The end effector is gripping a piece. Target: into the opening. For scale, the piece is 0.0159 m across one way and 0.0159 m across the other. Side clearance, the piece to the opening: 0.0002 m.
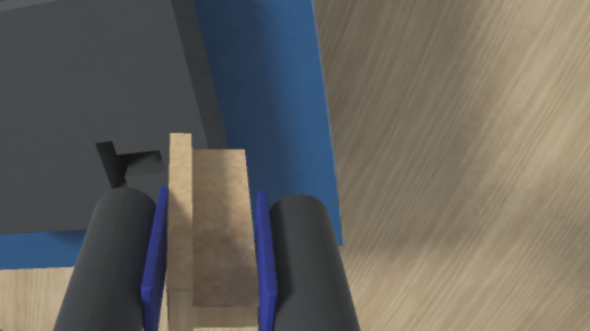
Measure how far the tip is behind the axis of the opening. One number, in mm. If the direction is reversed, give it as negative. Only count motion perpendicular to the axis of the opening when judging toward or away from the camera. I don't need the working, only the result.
-21.1
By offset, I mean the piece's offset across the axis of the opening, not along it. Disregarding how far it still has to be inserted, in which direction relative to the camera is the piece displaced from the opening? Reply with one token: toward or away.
toward
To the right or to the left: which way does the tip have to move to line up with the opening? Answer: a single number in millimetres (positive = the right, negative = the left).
-16.8
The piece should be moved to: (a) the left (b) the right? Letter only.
a
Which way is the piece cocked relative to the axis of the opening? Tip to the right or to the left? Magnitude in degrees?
Left, 8°
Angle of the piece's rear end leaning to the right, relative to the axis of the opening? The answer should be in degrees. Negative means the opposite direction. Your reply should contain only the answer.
+8
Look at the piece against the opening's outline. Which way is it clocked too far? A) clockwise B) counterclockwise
A
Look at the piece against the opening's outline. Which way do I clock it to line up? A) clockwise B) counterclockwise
B
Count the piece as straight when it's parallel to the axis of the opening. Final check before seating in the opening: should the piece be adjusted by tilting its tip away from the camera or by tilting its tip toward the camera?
It should be adjusted by tilting its tip 2° away from the camera.
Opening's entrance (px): (133, 164)
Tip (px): (207, 160)
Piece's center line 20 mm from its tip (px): (209, 227)
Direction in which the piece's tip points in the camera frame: [-0.05, -0.60, 0.80]
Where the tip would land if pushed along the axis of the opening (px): (214, 115)
